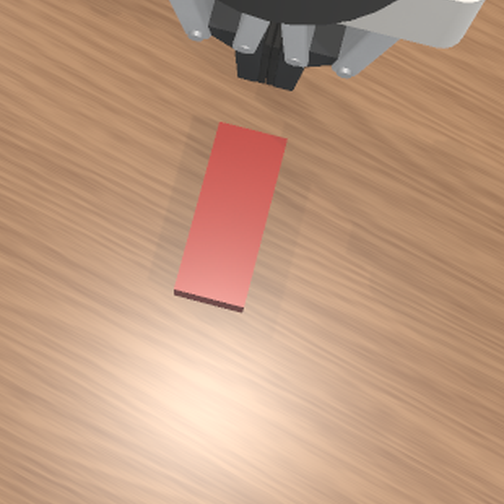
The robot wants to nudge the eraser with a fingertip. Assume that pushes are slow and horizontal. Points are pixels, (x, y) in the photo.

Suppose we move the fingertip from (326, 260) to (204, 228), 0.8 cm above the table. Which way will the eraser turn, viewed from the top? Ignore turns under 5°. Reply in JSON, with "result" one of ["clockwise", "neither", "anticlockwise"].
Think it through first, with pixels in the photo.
In the photo, it goes mostly left.
The center of mass is at (230, 217).
The push's line passes below the center of mass.
Pushing left, below the center of mass, turns it clockwise.
Answer: {"result": "clockwise"}
